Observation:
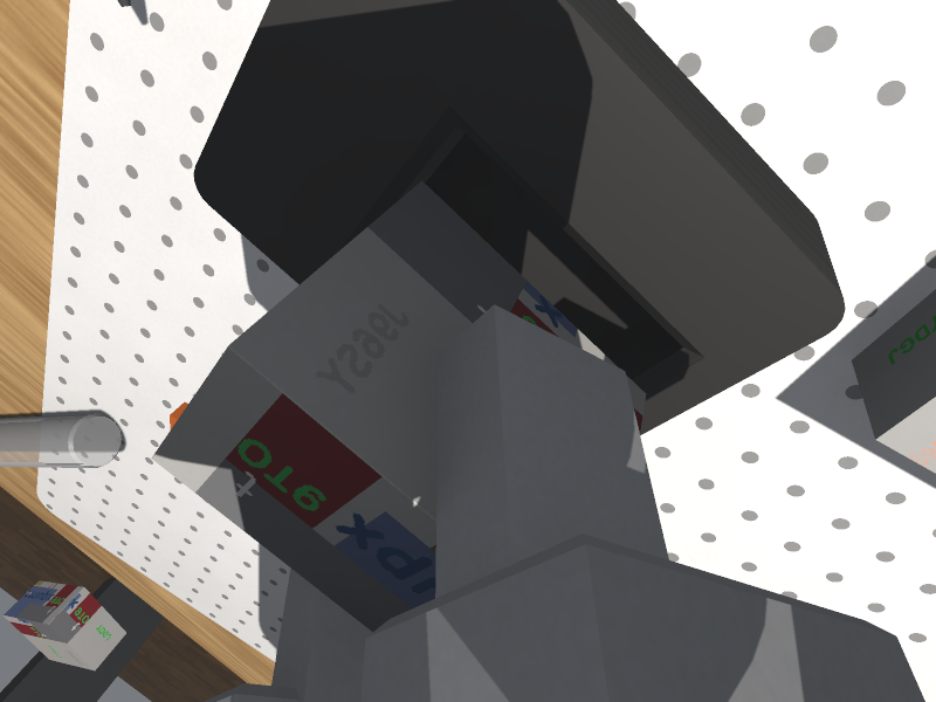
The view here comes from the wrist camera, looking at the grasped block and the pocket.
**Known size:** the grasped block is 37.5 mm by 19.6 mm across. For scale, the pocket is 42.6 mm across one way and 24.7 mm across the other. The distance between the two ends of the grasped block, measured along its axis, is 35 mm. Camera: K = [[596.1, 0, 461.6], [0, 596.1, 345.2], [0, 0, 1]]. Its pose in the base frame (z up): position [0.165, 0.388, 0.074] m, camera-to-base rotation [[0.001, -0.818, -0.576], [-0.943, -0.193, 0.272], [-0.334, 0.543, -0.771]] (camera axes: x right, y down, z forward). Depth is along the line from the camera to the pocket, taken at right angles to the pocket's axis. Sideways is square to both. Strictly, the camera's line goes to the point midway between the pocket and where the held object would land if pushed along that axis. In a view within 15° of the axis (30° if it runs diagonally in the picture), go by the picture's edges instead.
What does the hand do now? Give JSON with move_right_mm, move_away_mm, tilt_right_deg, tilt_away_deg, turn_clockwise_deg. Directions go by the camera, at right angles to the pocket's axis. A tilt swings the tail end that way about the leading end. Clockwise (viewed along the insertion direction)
{"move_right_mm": 0.5, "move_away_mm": 0.3, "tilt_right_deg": 0, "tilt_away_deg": 0, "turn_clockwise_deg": 0}
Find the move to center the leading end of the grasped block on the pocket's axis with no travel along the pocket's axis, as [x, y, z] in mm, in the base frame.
[-0.5, -0.3, 0.0]
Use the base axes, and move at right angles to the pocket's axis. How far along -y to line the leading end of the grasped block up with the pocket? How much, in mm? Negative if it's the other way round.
0.3
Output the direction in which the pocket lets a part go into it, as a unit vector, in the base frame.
[0.00, 0.00, -1.00]
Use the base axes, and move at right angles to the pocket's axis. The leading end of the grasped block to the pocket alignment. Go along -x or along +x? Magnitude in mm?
-x, 0.5 mm
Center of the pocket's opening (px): (510, 300)
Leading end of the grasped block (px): (487, 334)
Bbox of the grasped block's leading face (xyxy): [341, 180, 646, 456]
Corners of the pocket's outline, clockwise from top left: (451, 129), (682, 355), (556, 432), (355, 250)
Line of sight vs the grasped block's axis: 37.2°
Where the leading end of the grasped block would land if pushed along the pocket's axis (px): (509, 297)
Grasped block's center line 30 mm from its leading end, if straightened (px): (388, 508)
